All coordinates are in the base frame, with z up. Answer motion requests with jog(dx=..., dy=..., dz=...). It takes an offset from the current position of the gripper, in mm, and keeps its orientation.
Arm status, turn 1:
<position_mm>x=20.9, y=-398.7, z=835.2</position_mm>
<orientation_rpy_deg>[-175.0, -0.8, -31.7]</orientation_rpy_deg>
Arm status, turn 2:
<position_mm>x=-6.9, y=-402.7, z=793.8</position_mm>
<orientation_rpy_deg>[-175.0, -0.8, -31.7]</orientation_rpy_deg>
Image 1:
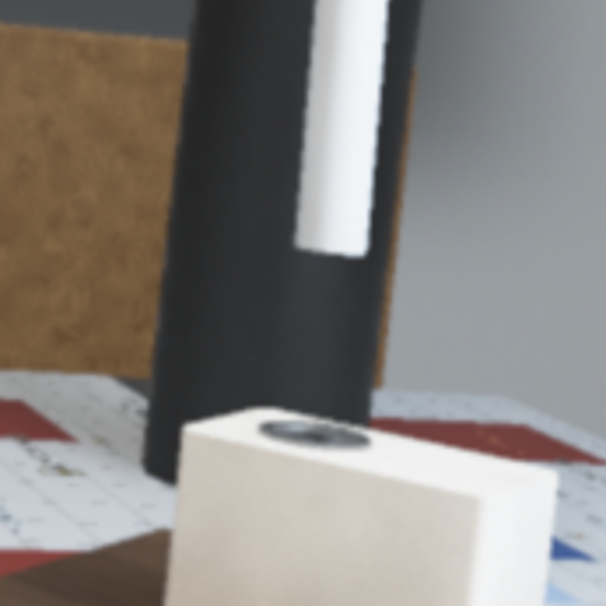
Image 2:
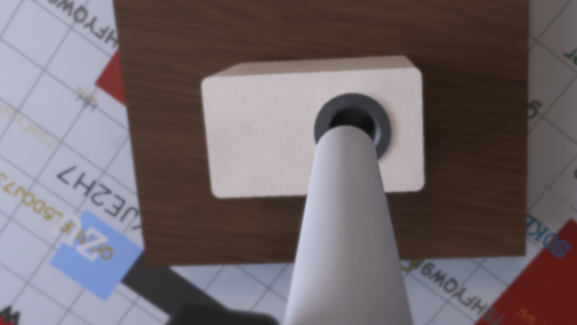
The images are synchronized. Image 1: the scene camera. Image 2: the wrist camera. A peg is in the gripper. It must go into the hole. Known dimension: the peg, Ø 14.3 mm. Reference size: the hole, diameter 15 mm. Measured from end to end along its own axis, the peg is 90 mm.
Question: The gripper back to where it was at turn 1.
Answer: jog(dx=27.8, dy=4.0, dz=41.4)
